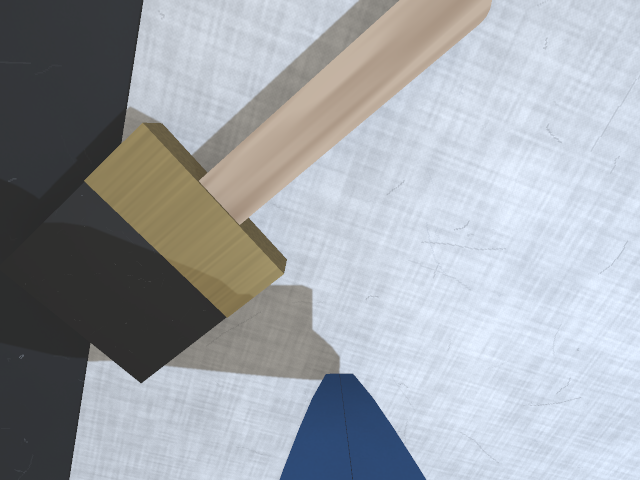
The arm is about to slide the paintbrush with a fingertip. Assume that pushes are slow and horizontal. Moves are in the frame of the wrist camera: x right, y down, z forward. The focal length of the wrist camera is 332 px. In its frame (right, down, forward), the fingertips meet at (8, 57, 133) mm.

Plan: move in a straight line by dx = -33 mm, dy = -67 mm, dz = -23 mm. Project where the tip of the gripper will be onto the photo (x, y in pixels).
(242, 210)

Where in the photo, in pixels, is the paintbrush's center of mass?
(207, 214)

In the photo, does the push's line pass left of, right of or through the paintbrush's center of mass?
Right of it

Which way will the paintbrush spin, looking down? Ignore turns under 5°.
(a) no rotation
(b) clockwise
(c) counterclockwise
c

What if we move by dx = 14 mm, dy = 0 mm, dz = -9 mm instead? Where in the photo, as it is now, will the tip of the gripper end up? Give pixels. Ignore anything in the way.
(377, 393)
